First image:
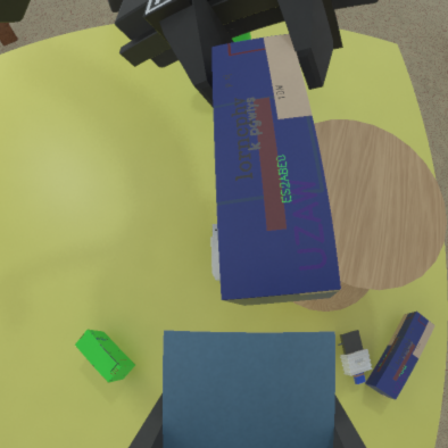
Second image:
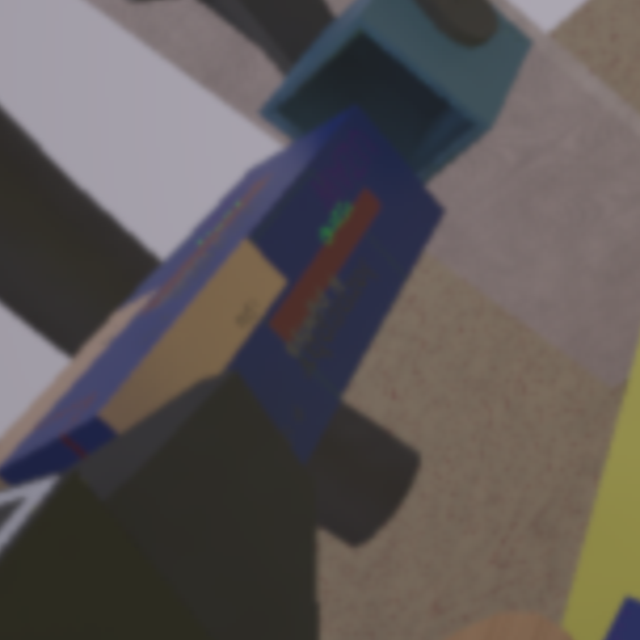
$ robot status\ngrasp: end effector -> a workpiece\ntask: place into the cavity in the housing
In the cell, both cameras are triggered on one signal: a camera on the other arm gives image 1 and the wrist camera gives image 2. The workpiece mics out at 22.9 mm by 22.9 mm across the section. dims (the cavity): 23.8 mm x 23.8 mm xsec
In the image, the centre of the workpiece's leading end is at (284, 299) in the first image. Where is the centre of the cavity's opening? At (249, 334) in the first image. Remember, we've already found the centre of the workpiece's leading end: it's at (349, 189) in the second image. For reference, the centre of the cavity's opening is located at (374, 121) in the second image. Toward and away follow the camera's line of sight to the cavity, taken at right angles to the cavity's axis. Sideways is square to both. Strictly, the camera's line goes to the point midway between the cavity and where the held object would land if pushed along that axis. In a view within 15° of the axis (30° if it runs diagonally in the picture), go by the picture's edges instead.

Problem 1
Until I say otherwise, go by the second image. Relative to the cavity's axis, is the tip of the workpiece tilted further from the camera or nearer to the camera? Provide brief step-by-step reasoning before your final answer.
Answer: Tip at (349, 189)
30 mm back along its center line: (270, 296)
If it were straight, that would be at (272, 313)
The difference has a component of 13.5 px nearer to the camera
At about 5.07 px/mm, that's 13.5 / 5.07 = 2.7 mm
Its tail end leans asin(2.7 / 30) = 5° that way, so its tip points further from the camera
Final answer: further
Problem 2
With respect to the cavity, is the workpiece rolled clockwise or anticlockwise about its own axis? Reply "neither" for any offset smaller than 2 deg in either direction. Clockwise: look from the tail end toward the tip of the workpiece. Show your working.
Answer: Across its tip, its midline runs from (303, 136) to (393, 240)
Matched to the cavity, that would run from (294, 143) to (402, 234)
So it's rolled about 10° clockwise
Final answer: clockwise
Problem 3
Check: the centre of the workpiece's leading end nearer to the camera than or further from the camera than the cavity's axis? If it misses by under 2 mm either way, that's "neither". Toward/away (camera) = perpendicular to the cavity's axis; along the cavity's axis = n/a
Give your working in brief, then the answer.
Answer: The second image: tip at (349, 189), cavity at (374, 121)
The first image: tip at (284, 299), cavity at (249, 334)
Let g be the gap along the axis, d the offset away from the second image's camera, and s the offset to the right in the second image
s ≈ 2.4 mm
In the second image it looks 11.7 mm out along the axis: 0.62 g + 0.78 d - 0.01 s = 11.7
In the first image it looks 8.0 mm out along the axis: 1.0 g - 0.01 d - 0.03 s = 8.0
Solving: g = 8.2 mm, d = 8.5 mm
Final answer: further
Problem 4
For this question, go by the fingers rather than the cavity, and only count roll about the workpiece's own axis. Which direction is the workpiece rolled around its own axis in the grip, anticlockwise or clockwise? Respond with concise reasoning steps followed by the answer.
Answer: Across its tip, its midline runs from (303, 136) to (393, 240)
Square in the fingers, that would run from (314, 131) to (382, 245)
So it's rolled about 11° anticlockwise
Final answer: anticlockwise
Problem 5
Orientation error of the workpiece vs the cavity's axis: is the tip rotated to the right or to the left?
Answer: right
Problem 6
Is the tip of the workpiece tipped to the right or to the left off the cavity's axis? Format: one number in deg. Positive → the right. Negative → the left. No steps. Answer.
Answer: 3
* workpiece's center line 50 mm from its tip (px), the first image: (264, 116)
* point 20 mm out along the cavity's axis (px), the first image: (249, 242)
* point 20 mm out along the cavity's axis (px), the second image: (329, 191)
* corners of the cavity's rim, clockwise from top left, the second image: (274, 114), (361, 32), (474, 127), (387, 201)
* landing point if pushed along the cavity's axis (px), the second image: (366, 161)
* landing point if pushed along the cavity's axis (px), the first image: (284, 335)
